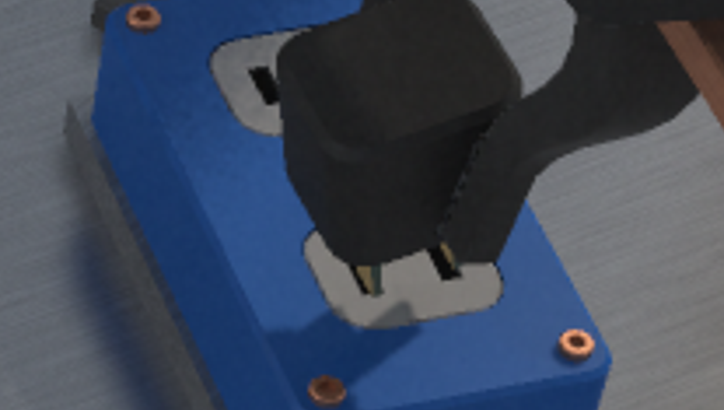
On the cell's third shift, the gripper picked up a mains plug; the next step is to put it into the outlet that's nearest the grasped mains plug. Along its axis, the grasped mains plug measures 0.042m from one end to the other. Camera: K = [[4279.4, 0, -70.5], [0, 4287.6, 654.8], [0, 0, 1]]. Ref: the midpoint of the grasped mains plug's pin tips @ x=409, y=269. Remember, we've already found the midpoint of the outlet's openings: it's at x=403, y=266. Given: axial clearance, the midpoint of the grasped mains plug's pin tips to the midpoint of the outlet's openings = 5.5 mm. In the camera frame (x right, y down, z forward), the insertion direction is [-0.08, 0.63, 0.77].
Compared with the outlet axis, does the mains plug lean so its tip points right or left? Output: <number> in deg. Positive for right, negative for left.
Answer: +11
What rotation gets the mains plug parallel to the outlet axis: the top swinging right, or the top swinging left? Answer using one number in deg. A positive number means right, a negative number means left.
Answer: +11
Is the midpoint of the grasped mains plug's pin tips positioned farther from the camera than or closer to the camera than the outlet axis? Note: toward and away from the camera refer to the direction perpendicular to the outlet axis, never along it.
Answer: closer
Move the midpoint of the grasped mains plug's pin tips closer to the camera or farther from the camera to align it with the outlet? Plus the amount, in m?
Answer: 0.0057 m farther
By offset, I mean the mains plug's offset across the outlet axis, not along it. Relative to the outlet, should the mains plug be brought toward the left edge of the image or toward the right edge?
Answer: It should be brought toward the left edge.
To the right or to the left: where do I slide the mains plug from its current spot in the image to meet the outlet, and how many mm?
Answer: To the left, 1.0 mm
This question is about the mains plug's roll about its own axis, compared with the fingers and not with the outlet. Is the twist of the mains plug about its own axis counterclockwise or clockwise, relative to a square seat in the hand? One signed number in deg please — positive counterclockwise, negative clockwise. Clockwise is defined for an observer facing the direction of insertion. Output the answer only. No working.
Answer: 0
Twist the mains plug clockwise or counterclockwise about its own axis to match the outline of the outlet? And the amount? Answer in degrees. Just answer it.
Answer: 2 deg clockwise
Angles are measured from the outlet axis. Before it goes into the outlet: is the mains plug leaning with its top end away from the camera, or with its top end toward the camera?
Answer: toward
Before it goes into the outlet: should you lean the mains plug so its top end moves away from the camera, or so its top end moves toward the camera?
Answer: away
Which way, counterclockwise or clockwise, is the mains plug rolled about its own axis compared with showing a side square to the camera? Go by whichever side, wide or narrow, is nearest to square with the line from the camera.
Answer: counterclockwise
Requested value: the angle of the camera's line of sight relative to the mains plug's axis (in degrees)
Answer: 41
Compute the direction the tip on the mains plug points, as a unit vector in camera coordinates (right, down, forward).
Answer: [0.13, 0.59, 0.80]
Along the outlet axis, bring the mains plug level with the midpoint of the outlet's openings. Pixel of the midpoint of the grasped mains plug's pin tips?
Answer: x=403, y=295
